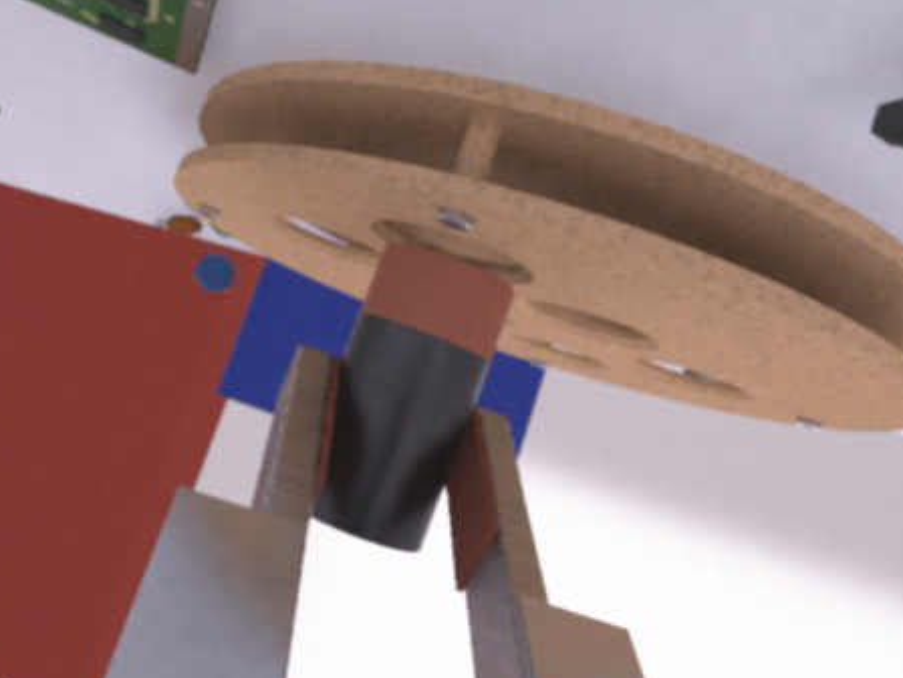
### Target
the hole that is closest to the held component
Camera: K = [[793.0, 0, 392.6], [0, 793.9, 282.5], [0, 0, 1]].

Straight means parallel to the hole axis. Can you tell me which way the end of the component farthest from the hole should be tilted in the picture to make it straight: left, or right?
Right

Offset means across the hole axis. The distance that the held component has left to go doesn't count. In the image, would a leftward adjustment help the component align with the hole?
Yes
